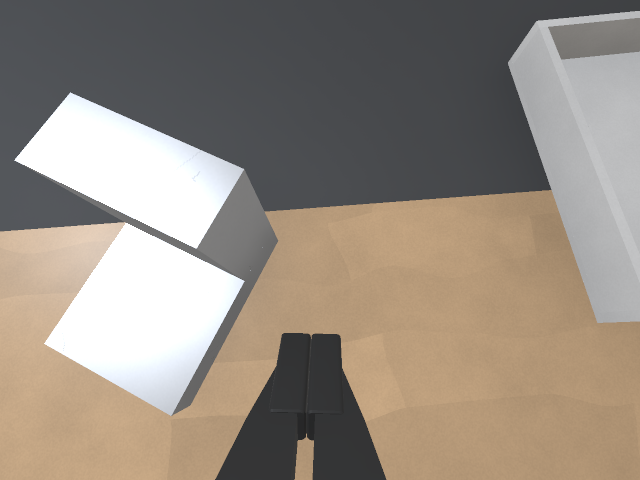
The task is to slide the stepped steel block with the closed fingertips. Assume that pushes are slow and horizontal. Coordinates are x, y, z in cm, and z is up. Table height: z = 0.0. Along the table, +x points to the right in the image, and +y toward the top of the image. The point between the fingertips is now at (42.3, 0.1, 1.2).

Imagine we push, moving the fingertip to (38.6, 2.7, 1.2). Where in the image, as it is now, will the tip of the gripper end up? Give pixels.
(217, 277)

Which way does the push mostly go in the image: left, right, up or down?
left

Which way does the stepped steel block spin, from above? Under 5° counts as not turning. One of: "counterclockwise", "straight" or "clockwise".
straight

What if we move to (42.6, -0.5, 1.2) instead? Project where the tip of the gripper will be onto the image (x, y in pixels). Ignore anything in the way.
(318, 363)
